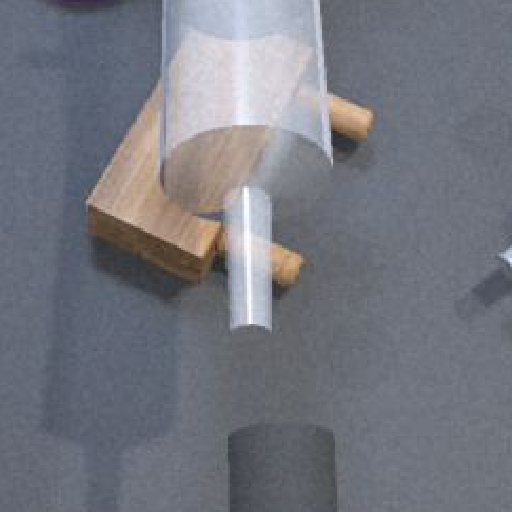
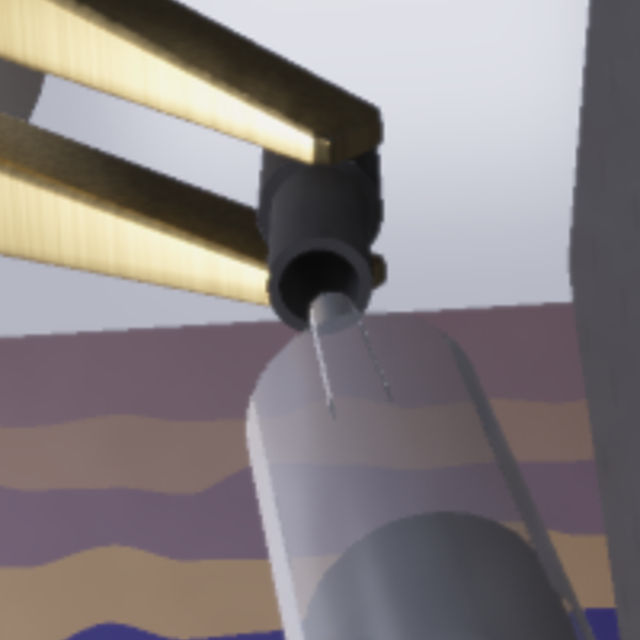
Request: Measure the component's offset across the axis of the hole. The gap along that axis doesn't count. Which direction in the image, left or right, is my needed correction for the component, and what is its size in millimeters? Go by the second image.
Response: Left, 1.2 mm
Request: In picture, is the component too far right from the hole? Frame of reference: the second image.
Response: Yes
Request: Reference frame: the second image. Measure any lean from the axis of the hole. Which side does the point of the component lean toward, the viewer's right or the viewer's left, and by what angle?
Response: The viewer's left, 8°
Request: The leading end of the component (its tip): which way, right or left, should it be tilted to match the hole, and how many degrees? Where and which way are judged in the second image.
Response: Right, 8°
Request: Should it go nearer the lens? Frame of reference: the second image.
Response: No
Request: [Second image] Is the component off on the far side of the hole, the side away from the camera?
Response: No
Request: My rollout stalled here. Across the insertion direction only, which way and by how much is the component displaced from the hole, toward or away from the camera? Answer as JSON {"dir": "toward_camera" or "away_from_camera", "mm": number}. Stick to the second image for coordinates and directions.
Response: {"dir": "toward_camera", "mm": 2.7}
